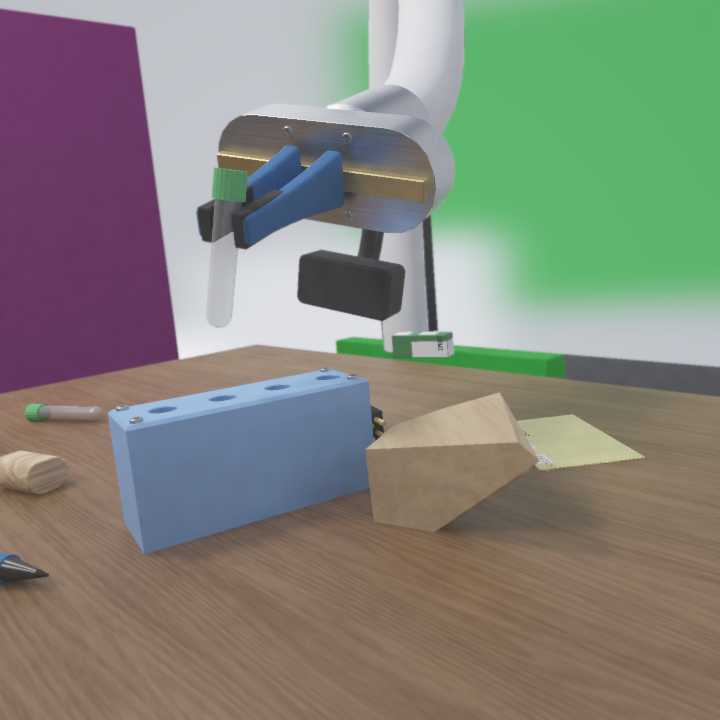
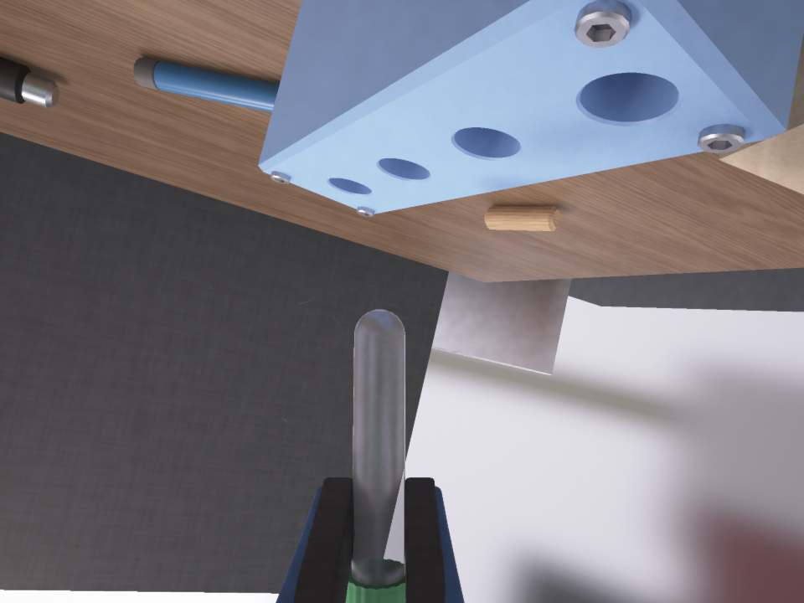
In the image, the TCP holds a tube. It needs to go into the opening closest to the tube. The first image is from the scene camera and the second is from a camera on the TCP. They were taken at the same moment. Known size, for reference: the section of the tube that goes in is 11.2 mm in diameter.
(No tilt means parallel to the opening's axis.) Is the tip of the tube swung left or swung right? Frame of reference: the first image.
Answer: It's swung left.
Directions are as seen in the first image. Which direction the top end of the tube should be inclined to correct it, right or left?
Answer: It should be inclined to the left.
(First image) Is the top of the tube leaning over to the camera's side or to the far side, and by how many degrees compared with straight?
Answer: To the camera's side, 7.3 degrees.
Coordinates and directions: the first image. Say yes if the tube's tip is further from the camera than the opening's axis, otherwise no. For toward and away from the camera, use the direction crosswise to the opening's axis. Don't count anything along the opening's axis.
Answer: no
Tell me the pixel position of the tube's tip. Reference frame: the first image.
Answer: [218, 327]
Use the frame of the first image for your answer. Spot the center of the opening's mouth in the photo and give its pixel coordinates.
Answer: [222, 397]
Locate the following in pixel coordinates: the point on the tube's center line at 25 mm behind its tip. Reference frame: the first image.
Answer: [222, 271]
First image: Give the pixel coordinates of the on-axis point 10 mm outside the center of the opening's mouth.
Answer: [220, 376]
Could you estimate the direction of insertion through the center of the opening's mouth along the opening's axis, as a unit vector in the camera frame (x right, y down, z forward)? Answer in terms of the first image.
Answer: [0.08, 0.98, 0.18]
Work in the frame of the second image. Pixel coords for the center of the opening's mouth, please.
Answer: [404, 170]
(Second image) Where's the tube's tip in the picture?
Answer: [379, 309]
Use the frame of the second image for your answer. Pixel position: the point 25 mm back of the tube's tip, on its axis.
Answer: [379, 424]
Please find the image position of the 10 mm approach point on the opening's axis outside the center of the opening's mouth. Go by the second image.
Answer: [394, 212]
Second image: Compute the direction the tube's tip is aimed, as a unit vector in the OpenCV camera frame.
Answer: [0.00, -0.99, 0.11]
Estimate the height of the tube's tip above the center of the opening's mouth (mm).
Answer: 32.3 mm
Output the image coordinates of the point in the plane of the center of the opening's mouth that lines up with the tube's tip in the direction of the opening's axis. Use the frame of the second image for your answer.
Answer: [412, 172]
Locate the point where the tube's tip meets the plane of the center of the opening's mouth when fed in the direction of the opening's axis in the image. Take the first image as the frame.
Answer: [226, 397]
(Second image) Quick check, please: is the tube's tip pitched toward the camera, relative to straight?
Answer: No
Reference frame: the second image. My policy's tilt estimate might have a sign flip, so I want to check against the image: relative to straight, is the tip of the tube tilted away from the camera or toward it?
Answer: The tip is tilted away from the camera.
